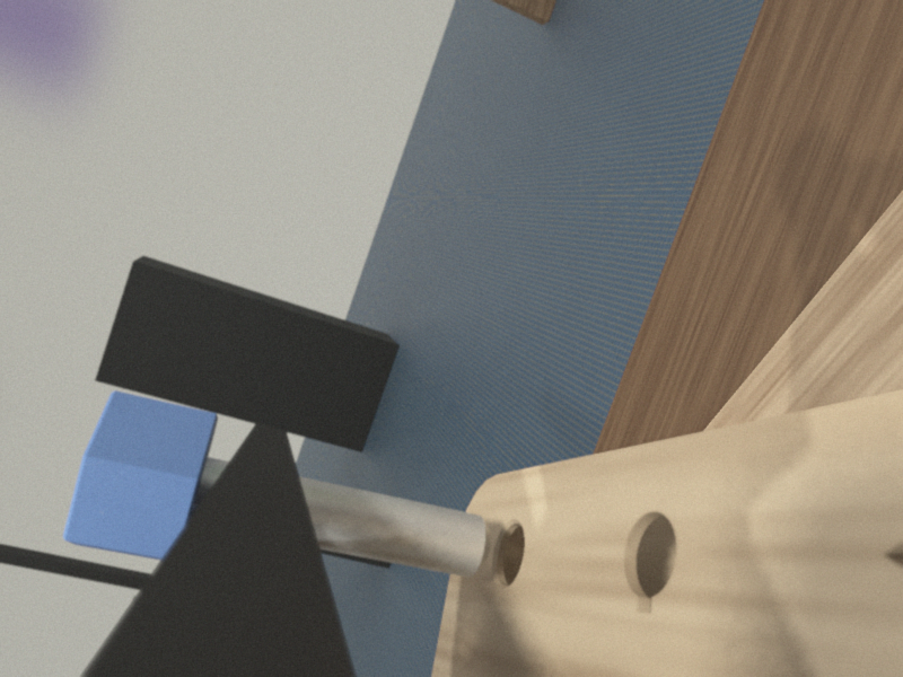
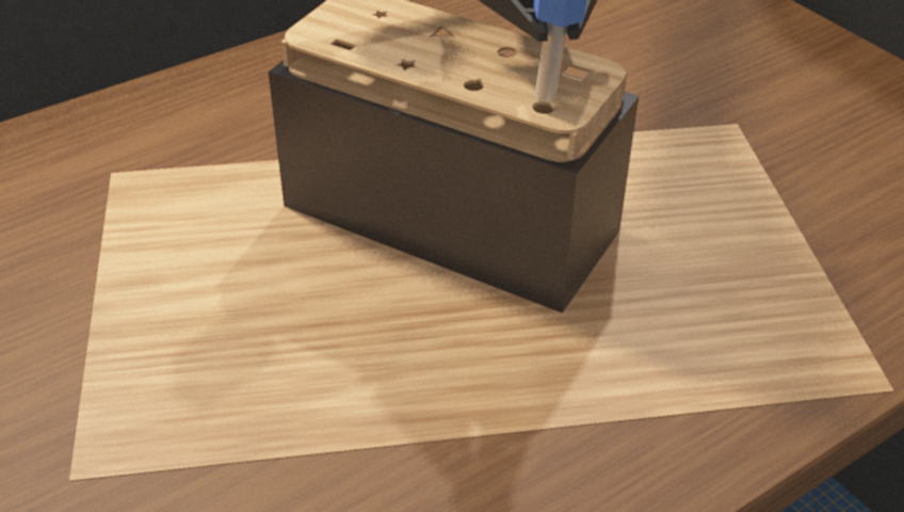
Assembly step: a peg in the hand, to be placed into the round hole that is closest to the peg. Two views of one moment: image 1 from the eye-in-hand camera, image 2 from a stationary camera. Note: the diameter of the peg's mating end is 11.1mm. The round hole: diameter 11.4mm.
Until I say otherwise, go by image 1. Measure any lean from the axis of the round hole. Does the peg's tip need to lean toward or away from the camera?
It needs to lean away from the camera.
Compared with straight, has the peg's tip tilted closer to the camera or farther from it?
Closer to the camera.
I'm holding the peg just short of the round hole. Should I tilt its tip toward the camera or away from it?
Away from the camera.
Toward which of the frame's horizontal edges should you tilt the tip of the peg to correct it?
Toward the bottom edge
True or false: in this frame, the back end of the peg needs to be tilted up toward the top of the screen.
True
